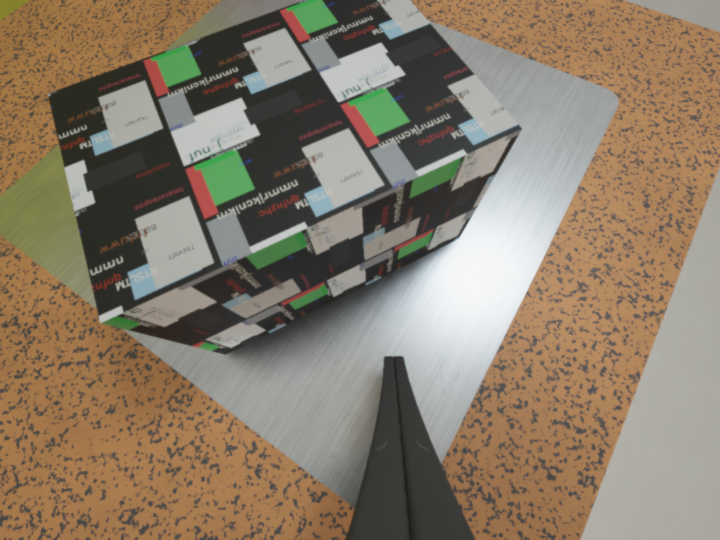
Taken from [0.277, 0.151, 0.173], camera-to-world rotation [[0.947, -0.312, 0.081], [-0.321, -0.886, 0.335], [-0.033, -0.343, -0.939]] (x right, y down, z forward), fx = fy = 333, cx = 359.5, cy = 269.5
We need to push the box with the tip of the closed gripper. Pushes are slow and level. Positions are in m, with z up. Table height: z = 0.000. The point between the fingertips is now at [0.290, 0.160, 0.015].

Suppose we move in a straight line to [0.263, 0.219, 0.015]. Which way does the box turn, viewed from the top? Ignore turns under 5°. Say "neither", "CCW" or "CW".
CW

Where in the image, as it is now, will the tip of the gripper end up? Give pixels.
[302, 267]

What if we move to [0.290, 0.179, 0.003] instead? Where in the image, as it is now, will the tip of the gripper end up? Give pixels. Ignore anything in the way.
[378, 327]

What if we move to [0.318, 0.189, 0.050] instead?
[438, 260]

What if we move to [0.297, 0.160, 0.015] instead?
[405, 358]

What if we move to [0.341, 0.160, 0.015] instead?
[494, 326]
